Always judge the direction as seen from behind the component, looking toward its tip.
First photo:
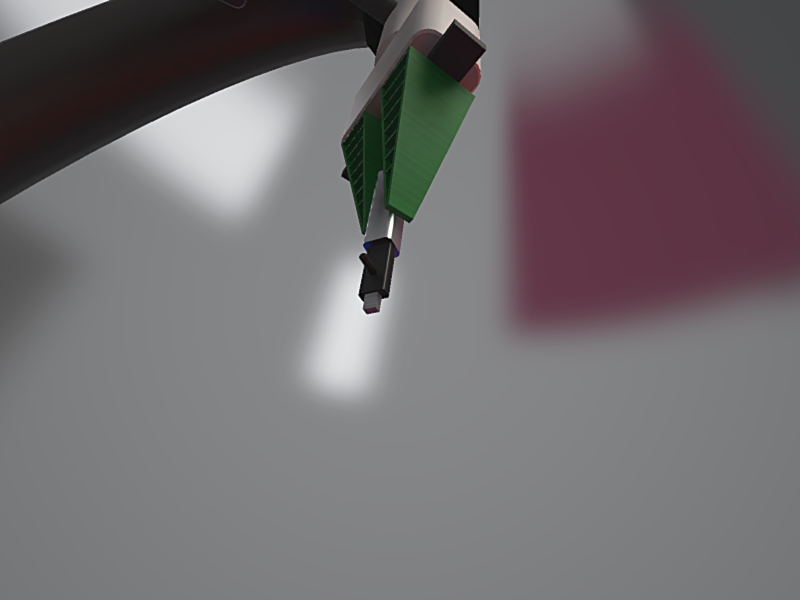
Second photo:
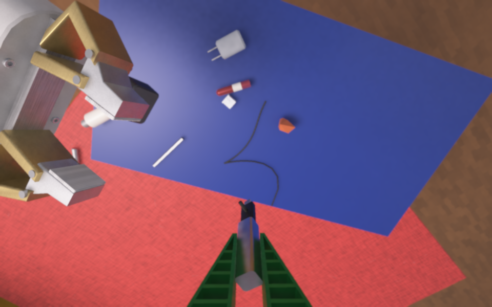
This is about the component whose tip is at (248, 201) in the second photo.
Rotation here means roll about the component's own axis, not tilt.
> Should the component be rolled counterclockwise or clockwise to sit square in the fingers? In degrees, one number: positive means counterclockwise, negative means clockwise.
-31
